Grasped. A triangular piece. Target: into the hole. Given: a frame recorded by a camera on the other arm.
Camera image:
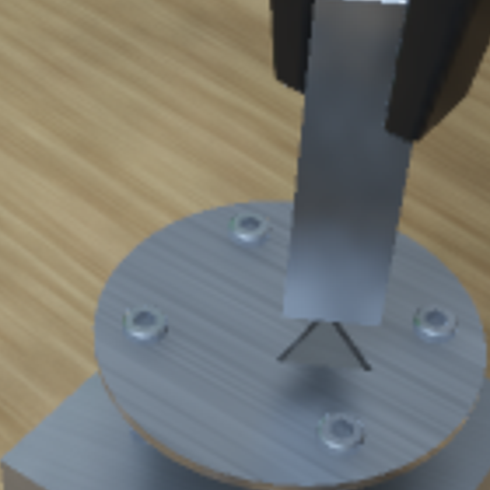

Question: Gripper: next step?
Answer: It's lined up and straight, so slide it straight in.
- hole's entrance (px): (325, 345)
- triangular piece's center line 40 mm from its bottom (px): (363, 75)
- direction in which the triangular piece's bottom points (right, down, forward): [-0.07, 0.69, 0.72]
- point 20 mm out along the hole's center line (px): (340, 248)
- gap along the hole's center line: 9.1 mm
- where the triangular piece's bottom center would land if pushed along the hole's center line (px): (325, 345)
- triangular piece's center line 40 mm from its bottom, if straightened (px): (365, 75)
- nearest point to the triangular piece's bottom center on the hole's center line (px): (331, 303)
